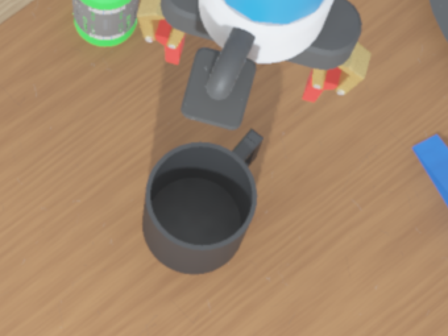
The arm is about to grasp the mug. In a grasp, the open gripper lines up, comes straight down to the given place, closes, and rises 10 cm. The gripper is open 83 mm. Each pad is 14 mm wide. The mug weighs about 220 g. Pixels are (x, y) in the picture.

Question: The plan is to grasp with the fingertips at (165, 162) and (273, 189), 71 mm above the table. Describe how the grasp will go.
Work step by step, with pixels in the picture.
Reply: Way in: a finger hits the mug at (164, 161).
Answer: A finger hits the mug on the way in.
